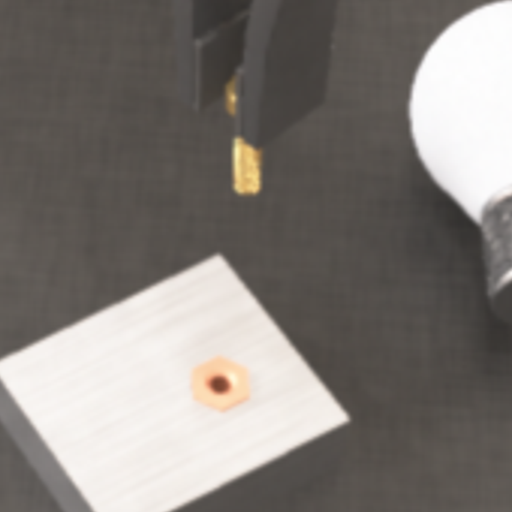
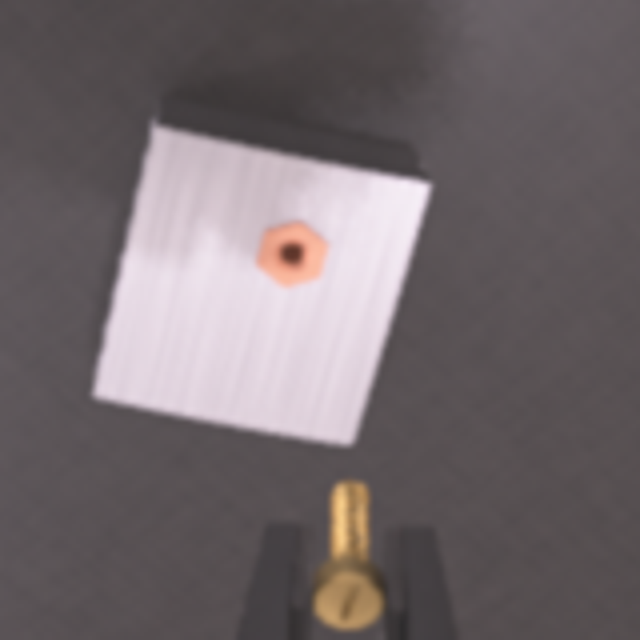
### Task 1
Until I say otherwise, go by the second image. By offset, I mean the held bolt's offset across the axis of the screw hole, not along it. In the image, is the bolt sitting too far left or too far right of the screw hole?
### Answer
Right
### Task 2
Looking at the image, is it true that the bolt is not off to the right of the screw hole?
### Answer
No
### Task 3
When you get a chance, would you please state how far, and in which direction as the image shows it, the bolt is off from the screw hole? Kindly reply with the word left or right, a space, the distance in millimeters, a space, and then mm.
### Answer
right 4 mm
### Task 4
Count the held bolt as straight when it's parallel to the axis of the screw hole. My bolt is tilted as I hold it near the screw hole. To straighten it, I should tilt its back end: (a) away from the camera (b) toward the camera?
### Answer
a
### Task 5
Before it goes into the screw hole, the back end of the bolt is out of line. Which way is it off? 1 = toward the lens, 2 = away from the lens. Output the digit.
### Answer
1
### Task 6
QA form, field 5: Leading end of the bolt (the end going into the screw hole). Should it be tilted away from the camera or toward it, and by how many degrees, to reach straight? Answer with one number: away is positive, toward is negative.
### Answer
-4°
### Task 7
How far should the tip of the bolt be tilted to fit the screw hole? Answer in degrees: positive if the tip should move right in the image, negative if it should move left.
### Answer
-5°
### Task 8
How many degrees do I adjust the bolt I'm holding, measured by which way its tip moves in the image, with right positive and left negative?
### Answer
-5°
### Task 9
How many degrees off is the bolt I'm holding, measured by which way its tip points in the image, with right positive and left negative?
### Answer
5°
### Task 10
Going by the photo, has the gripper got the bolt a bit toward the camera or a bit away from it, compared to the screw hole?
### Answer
A bit away from the camera, 3 mm.
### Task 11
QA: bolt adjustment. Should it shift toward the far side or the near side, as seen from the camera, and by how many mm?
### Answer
Near side, 3 mm
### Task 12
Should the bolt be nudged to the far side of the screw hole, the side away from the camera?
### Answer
No
